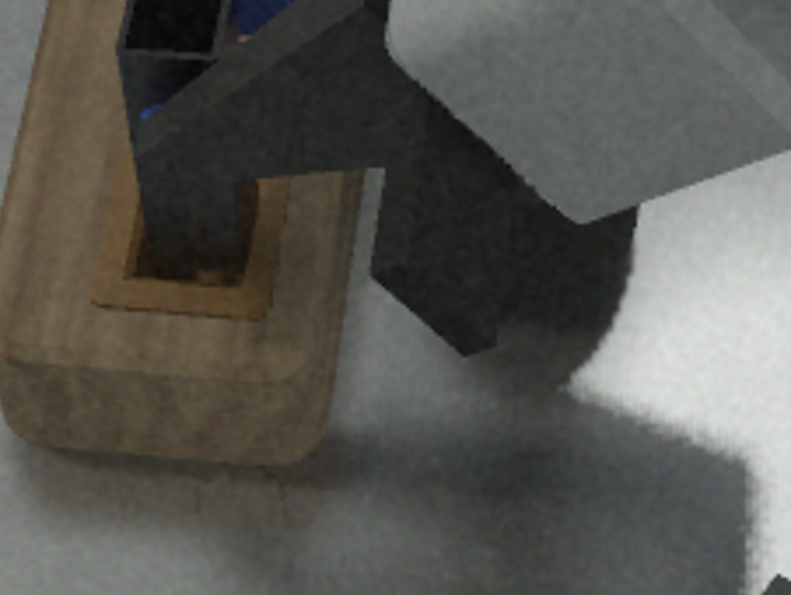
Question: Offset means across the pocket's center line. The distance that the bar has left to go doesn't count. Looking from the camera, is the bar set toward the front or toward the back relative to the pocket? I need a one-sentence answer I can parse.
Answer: It is set toward the front.
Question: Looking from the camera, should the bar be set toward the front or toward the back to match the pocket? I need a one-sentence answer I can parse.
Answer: It should be set toward the back.
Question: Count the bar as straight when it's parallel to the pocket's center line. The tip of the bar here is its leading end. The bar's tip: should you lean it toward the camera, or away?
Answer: away
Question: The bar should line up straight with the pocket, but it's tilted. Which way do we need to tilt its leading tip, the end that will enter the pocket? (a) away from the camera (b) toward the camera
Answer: a
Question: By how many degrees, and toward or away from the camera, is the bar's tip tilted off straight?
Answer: 6 degrees, toward the camera.
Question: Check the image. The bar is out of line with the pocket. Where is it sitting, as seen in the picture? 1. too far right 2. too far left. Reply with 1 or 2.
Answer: 1
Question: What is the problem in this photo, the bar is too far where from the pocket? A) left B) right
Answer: B
